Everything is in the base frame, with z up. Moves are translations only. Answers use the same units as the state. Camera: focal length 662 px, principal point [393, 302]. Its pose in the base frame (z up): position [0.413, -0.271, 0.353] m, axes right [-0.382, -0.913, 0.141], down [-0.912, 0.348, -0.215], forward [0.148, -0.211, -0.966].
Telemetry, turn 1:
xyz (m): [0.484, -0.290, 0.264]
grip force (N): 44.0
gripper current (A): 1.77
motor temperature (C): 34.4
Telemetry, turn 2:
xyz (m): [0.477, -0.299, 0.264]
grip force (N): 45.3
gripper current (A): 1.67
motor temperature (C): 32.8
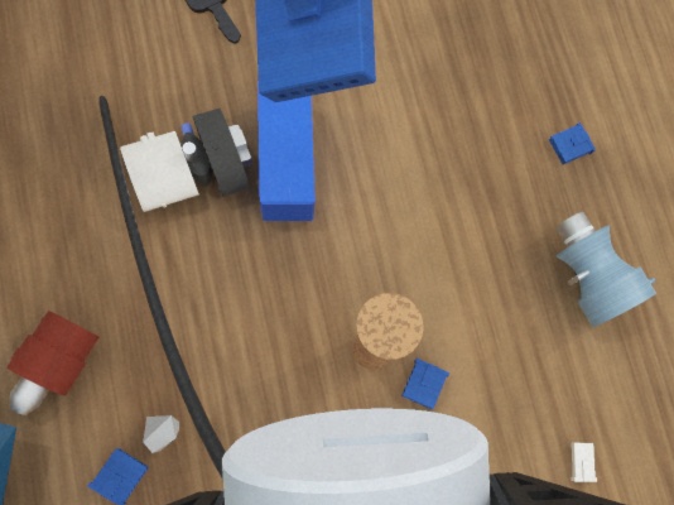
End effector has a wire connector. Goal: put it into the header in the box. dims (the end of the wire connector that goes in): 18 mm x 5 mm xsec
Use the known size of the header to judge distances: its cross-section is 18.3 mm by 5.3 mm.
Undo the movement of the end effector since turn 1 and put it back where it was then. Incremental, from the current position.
[0.007, 0.009, 0.000]

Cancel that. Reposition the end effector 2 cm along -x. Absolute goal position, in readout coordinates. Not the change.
[0.457, -0.299, 0.264]
